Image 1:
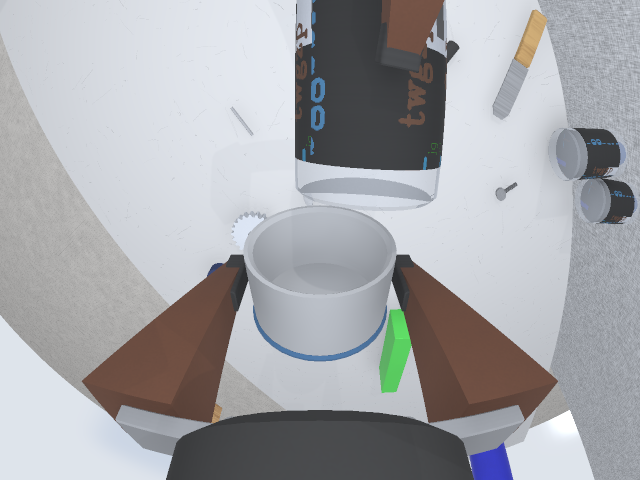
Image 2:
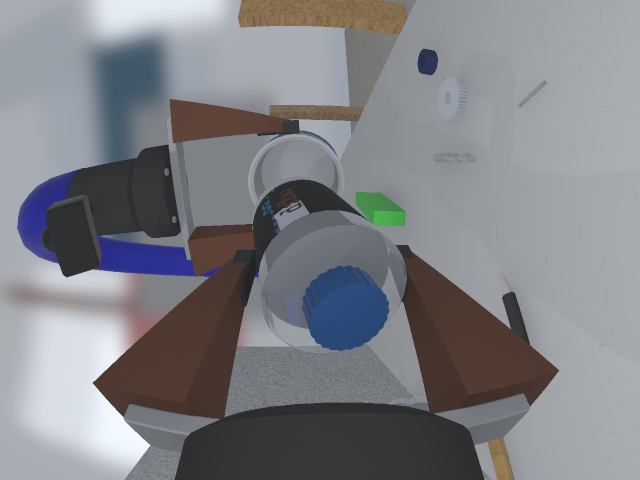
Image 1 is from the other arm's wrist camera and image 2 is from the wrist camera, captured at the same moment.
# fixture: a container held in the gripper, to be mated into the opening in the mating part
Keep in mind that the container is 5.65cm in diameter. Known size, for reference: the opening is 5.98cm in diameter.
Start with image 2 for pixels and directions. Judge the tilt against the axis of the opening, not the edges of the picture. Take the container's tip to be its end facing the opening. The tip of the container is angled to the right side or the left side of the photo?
It is angled to the left side.
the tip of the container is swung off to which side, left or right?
left
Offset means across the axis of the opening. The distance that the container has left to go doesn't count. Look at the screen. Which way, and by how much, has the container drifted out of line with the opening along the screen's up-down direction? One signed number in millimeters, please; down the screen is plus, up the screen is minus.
+18 mm
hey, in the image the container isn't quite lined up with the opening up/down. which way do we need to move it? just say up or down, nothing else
up
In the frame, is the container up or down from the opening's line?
It's down from the line in the frame.
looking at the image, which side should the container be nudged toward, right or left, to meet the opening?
left
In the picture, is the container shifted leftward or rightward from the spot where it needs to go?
It's shifted rightward.
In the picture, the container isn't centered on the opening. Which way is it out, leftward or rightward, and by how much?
Rightward, 1 mm
